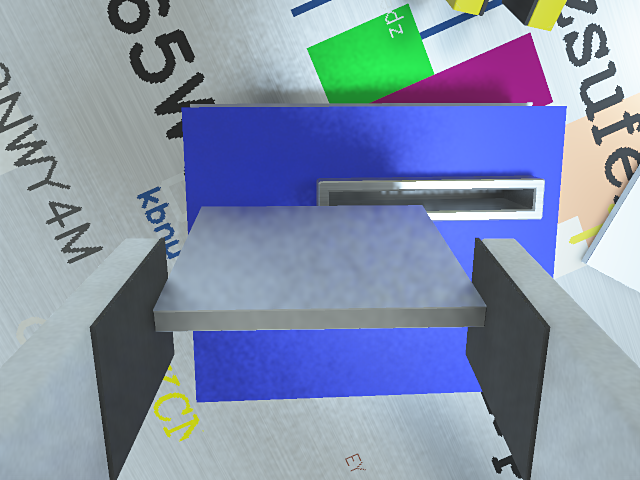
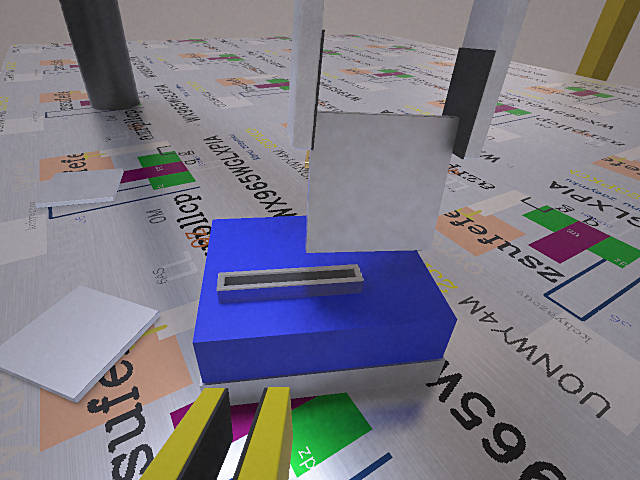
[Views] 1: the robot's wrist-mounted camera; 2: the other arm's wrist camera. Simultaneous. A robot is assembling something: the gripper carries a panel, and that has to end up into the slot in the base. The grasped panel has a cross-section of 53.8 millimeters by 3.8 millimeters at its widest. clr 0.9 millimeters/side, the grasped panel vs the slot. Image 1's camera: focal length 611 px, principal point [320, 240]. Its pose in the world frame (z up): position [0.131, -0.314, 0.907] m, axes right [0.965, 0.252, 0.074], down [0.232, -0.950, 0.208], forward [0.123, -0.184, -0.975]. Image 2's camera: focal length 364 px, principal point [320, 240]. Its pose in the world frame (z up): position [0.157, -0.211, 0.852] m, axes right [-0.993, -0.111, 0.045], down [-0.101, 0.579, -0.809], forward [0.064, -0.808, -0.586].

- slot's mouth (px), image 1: [432, 201]
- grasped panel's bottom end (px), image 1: [312, 213]
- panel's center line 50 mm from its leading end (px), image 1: [320, 306]
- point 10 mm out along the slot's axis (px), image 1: [443, 206]
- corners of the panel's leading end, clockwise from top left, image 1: [201, 206], [422, 204], [421, 219], [202, 221]
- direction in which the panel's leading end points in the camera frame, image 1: [-0.04, -0.36, 0.93]
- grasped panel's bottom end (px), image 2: [368, 249]
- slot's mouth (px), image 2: [291, 276]
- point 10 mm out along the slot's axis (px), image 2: [291, 257]
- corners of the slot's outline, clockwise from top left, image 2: [224, 276], [353, 268], [356, 276], [223, 285]
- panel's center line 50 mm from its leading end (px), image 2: [385, 127]
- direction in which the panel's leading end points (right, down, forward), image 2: [-0.06, 0.89, 0.45]
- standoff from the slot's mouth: 11.4 mm
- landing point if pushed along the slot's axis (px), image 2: [365, 270]
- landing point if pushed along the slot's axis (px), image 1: [309, 205]

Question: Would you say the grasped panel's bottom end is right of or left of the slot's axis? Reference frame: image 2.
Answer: right

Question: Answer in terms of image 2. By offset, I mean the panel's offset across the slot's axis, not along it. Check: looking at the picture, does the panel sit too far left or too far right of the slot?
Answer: Too far right

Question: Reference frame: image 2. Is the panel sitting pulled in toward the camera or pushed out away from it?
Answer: Pushed out away from the camera, 7.9 mm.

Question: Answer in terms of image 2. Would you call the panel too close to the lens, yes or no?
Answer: No

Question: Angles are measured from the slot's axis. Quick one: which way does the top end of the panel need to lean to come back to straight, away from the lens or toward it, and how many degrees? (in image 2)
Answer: Toward the lens, 9°

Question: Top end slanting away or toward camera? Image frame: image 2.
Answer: away

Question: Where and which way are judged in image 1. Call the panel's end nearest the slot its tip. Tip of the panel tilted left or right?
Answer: Right

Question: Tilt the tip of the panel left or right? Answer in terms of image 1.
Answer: Left
